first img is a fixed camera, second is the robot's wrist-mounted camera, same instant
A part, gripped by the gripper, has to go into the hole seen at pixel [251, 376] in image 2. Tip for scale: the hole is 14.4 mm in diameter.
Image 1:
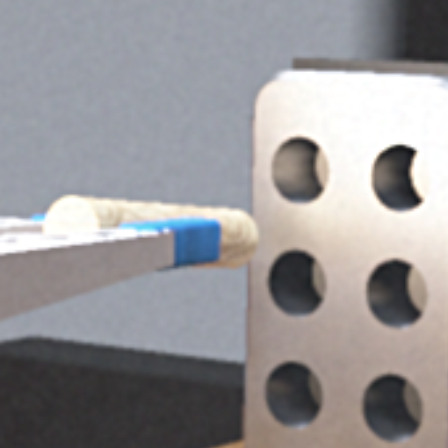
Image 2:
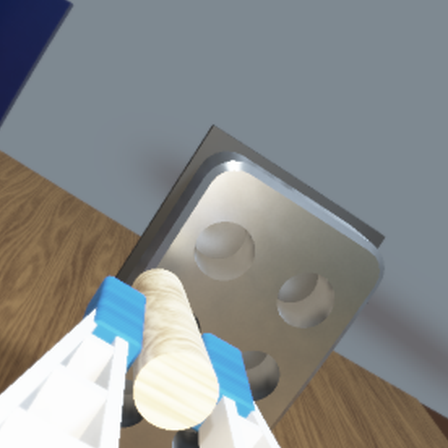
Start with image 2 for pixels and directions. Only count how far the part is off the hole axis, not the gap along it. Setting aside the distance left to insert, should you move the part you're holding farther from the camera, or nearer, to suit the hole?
Farther
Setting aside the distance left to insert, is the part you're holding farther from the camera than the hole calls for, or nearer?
Nearer
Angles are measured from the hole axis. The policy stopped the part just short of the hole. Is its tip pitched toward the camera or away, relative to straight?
Its tip is pitched away from the camera.
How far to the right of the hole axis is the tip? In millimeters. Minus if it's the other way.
-19.0
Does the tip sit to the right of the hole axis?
no
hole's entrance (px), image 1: (396, 293)
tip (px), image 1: (233, 239)
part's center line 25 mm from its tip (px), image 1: (166, 235)
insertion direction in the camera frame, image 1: [0.51, -0.08, 0.86]
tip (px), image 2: (157, 295)
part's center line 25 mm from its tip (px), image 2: (163, 327)
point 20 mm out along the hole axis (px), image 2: (261, 415)
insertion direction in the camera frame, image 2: [-0.01, -0.18, 0.98]
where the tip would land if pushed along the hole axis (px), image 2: (157, 280)
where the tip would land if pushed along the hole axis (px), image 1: (259, 235)
